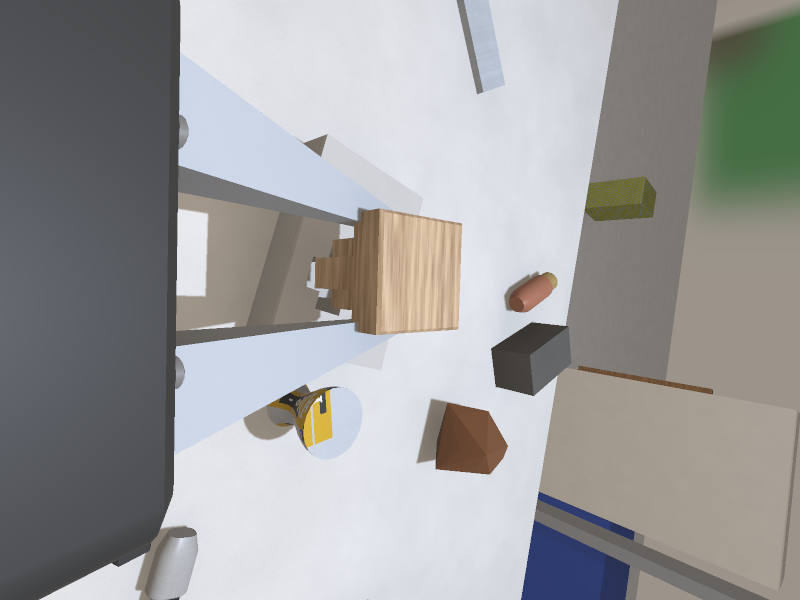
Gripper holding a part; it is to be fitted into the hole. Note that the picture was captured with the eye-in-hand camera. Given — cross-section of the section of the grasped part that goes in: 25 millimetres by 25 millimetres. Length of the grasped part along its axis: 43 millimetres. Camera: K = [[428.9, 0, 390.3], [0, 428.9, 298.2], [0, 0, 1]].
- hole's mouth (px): [335, 281]
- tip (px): [342, 274]
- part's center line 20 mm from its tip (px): [376, 274]
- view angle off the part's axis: 34.7 deg
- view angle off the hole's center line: 35.9 deg
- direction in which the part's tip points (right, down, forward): [-0.66, -0.04, 0.75]
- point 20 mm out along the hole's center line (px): [366, 283]
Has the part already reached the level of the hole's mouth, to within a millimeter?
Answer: no
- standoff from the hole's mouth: 1.40 cm
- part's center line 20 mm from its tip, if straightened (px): [378, 275]
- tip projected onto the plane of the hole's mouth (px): [321, 273]
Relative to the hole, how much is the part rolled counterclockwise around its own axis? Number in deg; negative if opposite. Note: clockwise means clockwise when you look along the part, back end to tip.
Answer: 15.6
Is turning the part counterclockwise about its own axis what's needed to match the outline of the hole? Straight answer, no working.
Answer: no
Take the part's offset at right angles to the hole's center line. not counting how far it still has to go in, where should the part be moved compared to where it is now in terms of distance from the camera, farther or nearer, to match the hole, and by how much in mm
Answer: farther, 6.9 mm
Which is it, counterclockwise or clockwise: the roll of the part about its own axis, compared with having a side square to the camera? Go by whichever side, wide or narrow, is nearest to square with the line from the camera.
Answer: clockwise
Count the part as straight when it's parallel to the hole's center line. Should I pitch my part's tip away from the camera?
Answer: No.
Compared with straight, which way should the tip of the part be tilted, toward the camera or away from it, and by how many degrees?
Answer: Toward the camera, 2.2°
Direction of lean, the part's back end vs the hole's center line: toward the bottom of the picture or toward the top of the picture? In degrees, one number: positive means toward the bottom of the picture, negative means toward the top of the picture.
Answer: -1.2
